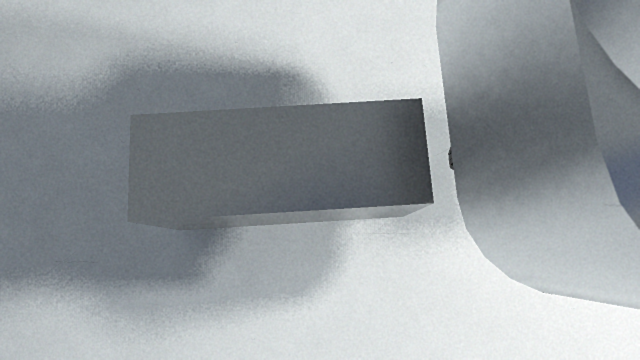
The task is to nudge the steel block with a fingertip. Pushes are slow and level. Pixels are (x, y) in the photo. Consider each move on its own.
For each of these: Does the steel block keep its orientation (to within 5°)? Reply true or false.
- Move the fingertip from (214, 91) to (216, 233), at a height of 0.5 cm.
false
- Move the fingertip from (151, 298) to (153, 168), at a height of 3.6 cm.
false
